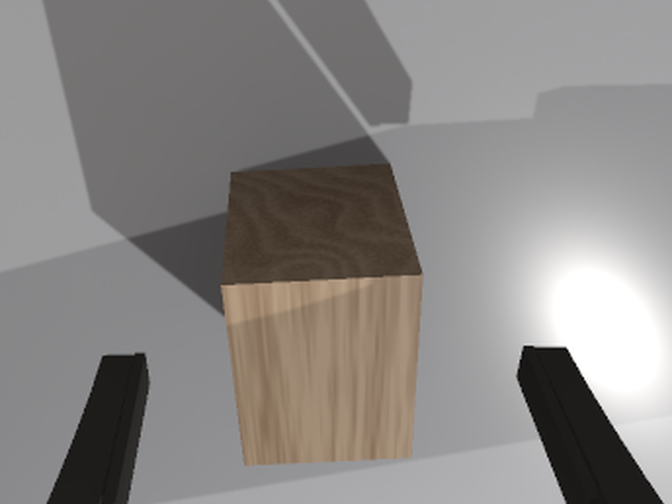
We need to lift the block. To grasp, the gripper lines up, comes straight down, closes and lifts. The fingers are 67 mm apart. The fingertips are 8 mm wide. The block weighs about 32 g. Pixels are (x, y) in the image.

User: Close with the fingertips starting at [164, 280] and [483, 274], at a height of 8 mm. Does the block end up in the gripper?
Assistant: Yes.
